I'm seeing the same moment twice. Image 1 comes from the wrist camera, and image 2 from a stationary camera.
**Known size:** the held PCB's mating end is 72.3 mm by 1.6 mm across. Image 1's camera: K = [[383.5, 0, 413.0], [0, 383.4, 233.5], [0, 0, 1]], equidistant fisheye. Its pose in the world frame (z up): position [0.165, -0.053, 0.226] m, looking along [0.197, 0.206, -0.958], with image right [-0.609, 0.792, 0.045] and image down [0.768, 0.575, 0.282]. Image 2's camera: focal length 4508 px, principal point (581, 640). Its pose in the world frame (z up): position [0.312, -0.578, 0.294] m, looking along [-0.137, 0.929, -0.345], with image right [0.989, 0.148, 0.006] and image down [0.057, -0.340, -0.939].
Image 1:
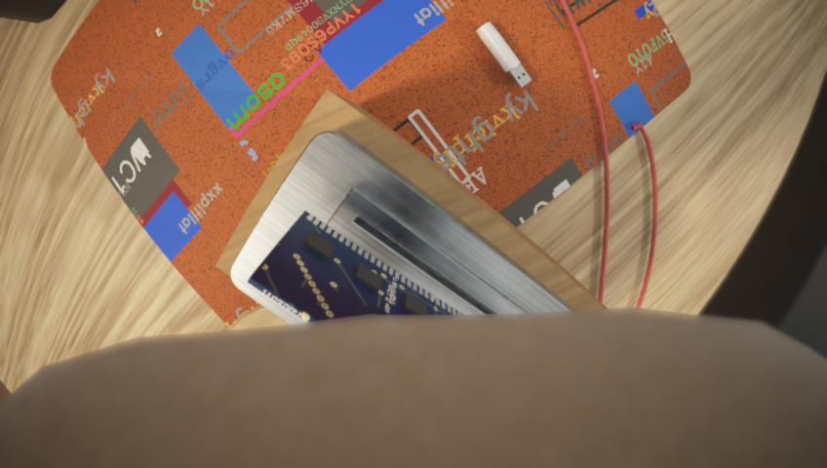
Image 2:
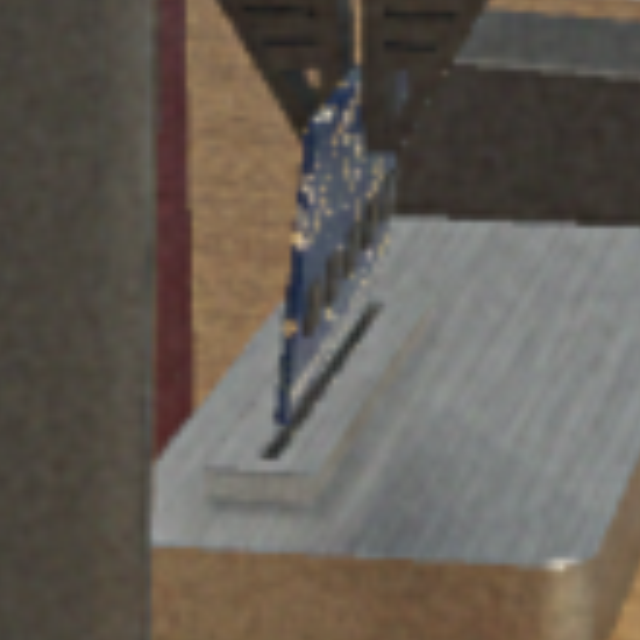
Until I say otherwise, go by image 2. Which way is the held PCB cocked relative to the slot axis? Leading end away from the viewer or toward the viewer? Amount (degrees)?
1 deg away
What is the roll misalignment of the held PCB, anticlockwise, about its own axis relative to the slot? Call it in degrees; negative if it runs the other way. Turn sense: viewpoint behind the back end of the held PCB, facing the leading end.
1
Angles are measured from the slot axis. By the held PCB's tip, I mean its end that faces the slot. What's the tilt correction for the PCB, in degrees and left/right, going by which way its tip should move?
7° right
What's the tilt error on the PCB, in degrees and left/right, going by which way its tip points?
7° left
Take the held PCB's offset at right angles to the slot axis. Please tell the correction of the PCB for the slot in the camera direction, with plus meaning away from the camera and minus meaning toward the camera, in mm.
+13.6 mm
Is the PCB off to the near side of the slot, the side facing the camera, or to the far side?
near
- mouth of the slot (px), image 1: (452, 288)
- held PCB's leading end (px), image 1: (413, 284)
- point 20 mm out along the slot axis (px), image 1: (463, 319)
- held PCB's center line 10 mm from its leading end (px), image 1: (412, 303)
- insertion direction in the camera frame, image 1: [-0.04, -0.28, 0.96]
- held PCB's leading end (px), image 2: (331, 344)
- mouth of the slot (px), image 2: (325, 375)
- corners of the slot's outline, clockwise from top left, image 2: (367, 303), (383, 303), (277, 455), (260, 454)
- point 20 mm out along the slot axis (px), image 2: (323, 230)
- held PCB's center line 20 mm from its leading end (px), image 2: (347, 197)
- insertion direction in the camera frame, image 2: [-0.01, 0.94, 0.34]
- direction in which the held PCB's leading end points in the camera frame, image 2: [-0.12, 0.93, 0.35]
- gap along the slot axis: 8.3 mm
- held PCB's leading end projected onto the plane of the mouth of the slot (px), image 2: (332, 405)
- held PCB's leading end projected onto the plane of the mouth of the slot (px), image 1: (411, 273)
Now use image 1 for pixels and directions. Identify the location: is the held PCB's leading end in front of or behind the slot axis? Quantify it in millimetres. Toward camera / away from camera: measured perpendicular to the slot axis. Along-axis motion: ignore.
7.8 mm in front
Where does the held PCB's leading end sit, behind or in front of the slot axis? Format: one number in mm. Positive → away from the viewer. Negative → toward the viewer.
-7.8
